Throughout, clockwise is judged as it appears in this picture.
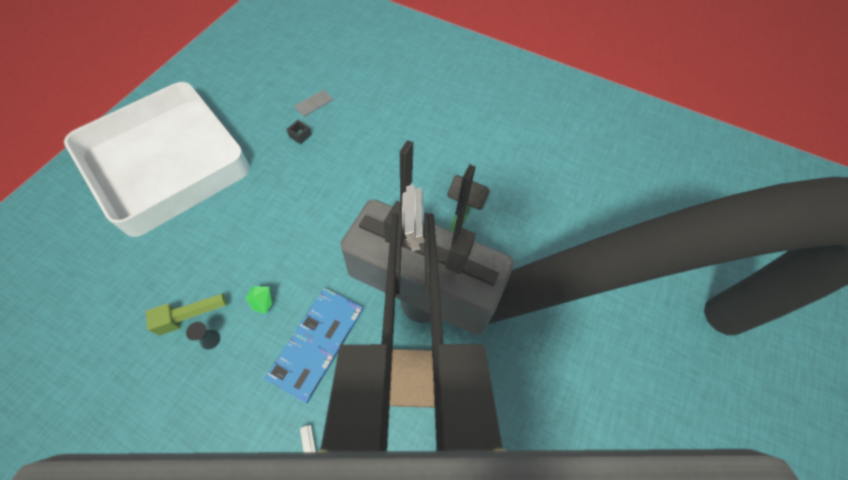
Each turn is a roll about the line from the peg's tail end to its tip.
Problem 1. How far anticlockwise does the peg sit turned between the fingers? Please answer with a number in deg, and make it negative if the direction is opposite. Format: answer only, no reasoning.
19
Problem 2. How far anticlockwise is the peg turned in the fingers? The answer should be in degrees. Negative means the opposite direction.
19
